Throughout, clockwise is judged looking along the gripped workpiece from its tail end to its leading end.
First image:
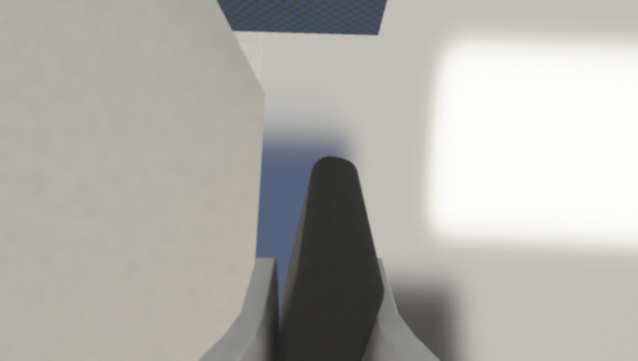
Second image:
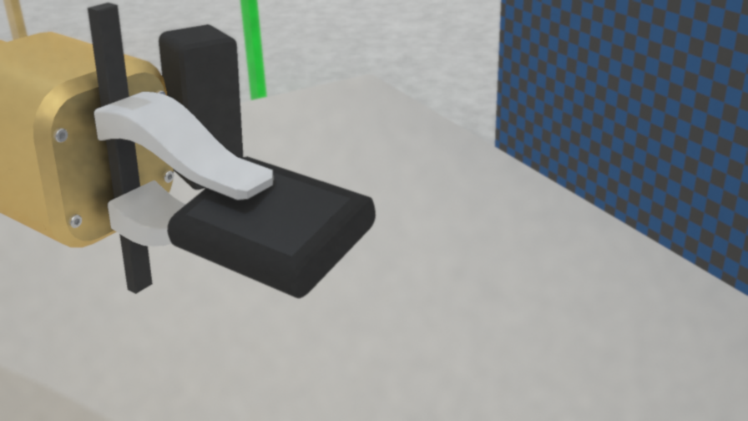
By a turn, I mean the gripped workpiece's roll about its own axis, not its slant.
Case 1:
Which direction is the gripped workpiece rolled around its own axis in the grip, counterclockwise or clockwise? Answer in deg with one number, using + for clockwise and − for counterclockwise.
13
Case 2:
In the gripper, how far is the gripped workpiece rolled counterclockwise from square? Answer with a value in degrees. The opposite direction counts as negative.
-13
